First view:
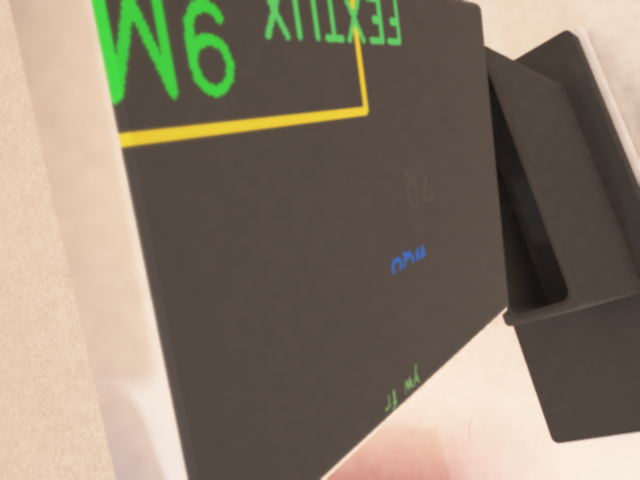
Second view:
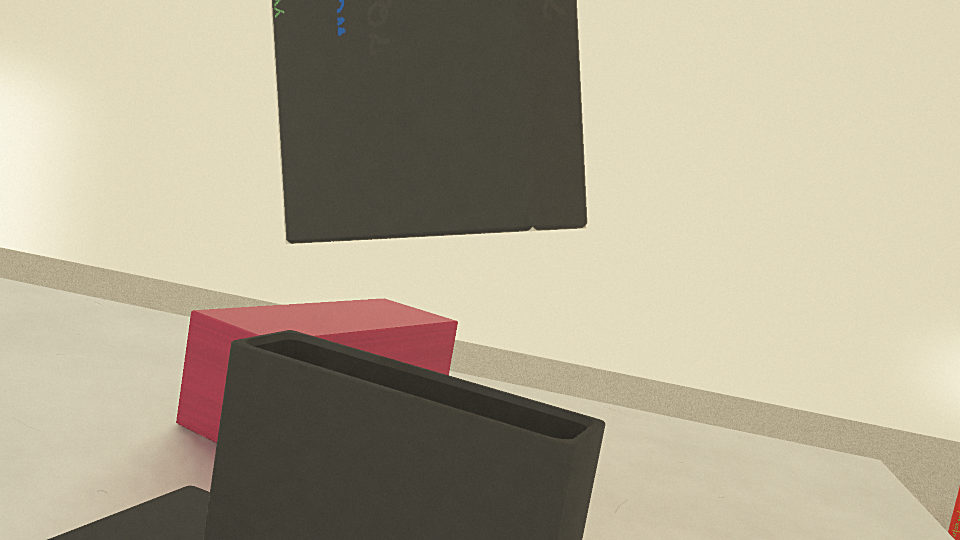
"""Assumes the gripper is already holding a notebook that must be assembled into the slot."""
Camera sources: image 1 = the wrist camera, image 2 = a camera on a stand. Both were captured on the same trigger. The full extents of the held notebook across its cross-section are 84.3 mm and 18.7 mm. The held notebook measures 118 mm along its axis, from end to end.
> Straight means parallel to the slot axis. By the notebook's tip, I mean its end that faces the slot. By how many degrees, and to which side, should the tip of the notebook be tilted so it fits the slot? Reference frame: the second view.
12.7° to the left

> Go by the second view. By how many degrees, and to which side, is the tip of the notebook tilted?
12.7° to the right

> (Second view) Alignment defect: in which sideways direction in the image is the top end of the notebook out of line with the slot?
Left

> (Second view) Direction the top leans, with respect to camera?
Away from the camera.

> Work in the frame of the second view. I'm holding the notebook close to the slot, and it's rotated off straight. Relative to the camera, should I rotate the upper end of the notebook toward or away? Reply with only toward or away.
toward

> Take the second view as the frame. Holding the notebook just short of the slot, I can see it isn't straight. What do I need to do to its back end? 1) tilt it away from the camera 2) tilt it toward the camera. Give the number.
2

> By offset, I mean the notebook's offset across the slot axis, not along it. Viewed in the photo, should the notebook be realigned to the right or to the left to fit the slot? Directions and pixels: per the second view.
Right

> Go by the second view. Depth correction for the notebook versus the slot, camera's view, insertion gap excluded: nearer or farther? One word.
farther

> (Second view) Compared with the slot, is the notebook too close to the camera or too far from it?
Too close

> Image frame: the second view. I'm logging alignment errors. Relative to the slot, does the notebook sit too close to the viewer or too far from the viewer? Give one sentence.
It sits too close to the viewer.
